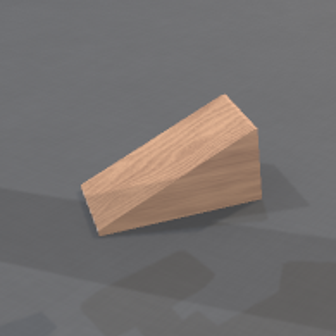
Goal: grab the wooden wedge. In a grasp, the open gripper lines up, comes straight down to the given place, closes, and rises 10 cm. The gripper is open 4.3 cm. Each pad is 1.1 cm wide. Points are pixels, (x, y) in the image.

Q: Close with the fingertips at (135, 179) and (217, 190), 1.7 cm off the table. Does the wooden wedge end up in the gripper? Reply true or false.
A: false
